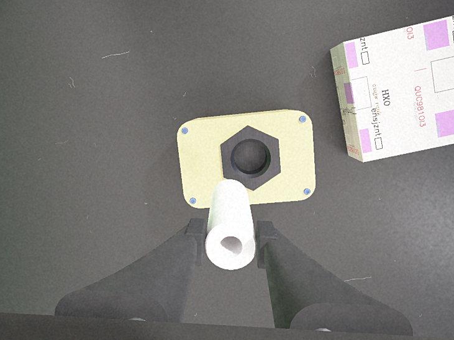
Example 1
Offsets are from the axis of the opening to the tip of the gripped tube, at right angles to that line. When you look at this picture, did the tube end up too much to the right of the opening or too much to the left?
left
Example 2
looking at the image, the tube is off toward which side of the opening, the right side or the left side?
the left side
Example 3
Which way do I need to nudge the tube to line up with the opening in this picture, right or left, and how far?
Right, 12 mm
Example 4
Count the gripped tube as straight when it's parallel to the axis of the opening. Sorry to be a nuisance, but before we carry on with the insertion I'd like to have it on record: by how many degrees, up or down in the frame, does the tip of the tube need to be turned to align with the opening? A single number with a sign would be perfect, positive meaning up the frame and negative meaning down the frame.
-3°
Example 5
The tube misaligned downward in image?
Yes
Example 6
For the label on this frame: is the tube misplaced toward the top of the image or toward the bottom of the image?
Bottom
